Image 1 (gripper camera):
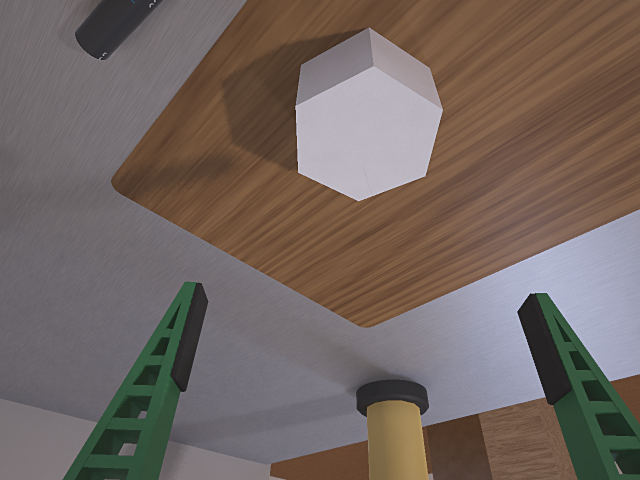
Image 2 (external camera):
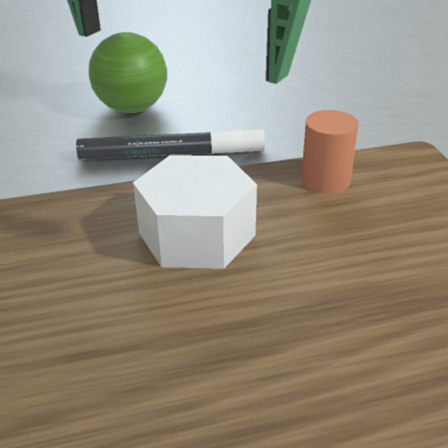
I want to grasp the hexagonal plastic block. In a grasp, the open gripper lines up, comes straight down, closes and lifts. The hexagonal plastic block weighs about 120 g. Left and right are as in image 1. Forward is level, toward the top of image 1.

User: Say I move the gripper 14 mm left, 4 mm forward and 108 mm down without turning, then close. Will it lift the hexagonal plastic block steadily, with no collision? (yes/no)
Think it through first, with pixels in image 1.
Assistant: Open fingertips: (221, 111) and (434, 117)
Their height above the table: 11 mm
Way in: clear.
The fingers overlap it by 27 mm from their tips.
Width at the pads: 63 mm
Once gripped, the pads press on it head-on.
Weight: about 120 g
Center of mass: (363, 120), 3 mm horizontally from the middle of where it's gripped
The pads can hold that.
Answer: yes

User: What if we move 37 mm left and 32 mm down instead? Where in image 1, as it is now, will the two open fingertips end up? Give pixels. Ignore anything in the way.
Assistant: (132, 222) and (405, 231)
